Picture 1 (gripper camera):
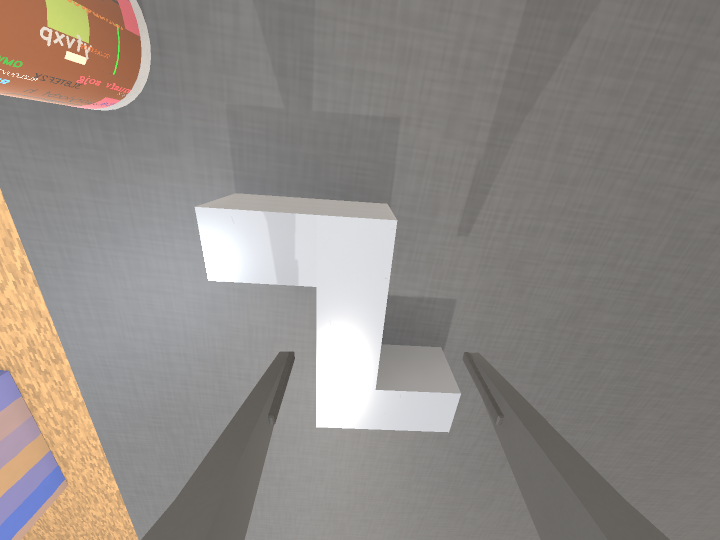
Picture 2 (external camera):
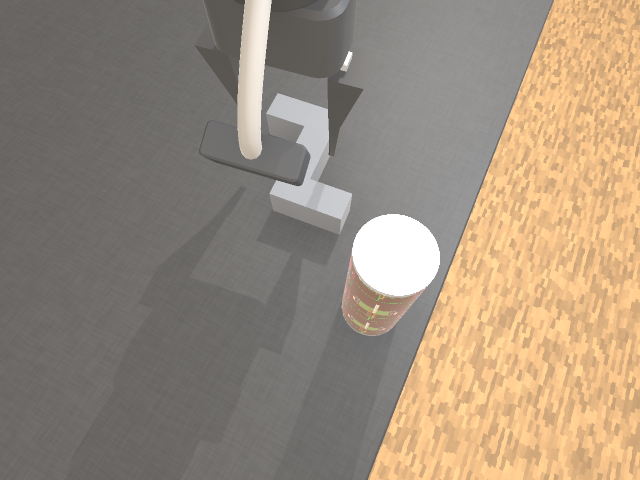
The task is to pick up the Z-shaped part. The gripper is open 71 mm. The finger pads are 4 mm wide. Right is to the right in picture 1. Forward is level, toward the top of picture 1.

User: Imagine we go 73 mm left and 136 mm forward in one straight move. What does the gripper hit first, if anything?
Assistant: The can
